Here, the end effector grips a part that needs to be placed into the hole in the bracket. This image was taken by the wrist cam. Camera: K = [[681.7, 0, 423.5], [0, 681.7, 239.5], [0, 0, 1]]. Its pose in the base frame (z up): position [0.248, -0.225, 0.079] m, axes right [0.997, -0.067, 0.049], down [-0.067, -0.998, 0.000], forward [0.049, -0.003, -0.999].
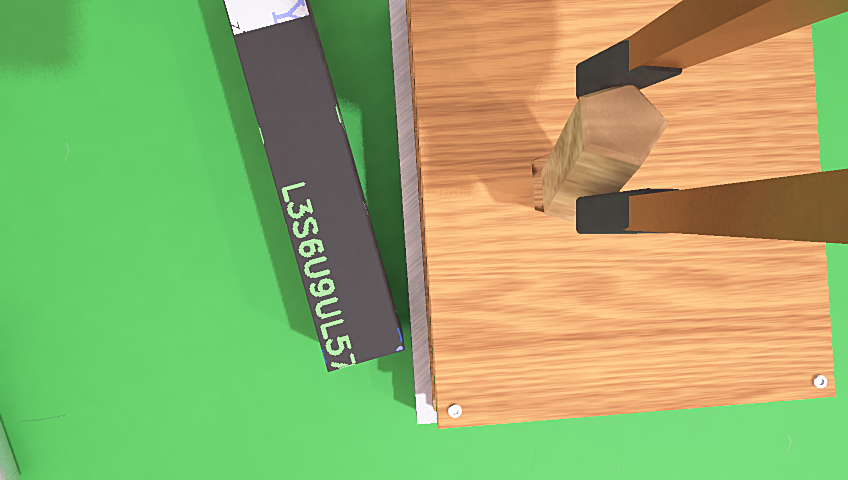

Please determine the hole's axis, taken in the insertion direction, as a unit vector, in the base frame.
[0.00, 0.00, -1.00]
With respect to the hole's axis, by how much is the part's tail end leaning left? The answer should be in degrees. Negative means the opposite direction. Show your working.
Tip at [572, 193]
30 mm back along its center line: [601, 152]
If it were straight, that would be at [604, 185]
The difference has a component of 2.0 px left
At about 3.94 px/mm, that's 2.0 / 3.94 = 0.5 mm
Its tail end leans asin(0.5 / 30) = 1° that way, so its tip points right
Answer: 1
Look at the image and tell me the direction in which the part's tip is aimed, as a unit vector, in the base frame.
[0.00, -0.28, -0.96]
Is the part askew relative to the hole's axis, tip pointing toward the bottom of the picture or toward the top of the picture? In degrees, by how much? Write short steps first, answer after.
Tip at [572, 193]
30 mm back along its center line: [601, 152]
If it were straight, that would be at [604, 185]
The difference has a component of 34.1 px toward the top of the picture
At about 4.0 px/mm, that's 34.1 / 4.0 = 8.5 mm
Its tail end leans asin(8.5 / 30) = 16° that way, so its tip points toward the bottom of the picture
Answer: Down, 16 deg
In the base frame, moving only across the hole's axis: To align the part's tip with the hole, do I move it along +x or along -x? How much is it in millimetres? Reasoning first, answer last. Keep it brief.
Move right ≈ 1.8 mm, along [1.00, -0.07, 0.00]
Move toward the bottom of the picture ≈ -4.2 mm, along [-0.07, -1.00, 0.00]
x: 1.8 × 1.0 + -4.2 × -0.07 = 2.1 mm
Answer: +x, 2.1 mm
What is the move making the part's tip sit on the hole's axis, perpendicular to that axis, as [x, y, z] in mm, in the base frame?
[2.1, 4.1, 0.0]
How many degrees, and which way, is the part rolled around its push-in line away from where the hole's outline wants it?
4° clockwise.
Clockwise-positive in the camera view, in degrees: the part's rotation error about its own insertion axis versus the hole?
4°
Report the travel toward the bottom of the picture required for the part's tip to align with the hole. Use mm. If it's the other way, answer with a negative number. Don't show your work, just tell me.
-4.2
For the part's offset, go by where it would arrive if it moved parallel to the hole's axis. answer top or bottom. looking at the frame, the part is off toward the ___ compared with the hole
bottom
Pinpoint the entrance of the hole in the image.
[566, 183]
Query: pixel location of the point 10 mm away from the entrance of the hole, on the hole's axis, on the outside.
[575, 180]
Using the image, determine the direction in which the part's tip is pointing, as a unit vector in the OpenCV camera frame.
[-0.03, 0.28, 0.96]
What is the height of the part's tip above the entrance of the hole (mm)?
13.9 mm
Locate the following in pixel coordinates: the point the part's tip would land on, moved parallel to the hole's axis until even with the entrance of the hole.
[560, 196]
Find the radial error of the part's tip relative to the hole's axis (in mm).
4.6 mm
